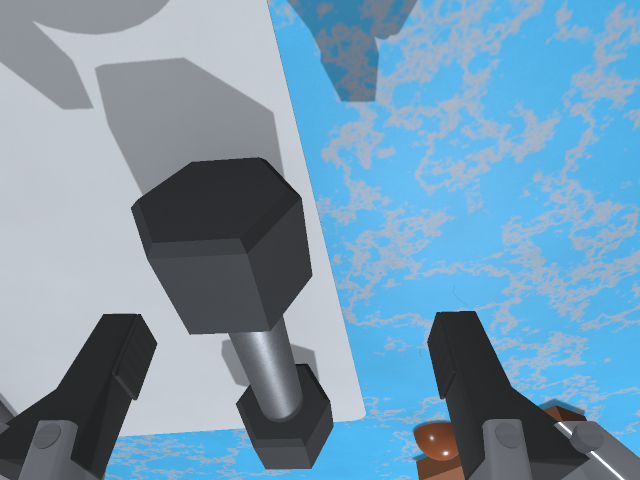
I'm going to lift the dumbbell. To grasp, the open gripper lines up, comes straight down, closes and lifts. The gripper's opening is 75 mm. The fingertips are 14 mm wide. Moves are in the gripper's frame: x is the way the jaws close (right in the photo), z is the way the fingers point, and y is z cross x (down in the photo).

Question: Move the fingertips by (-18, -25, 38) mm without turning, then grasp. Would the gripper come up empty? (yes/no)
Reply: yes
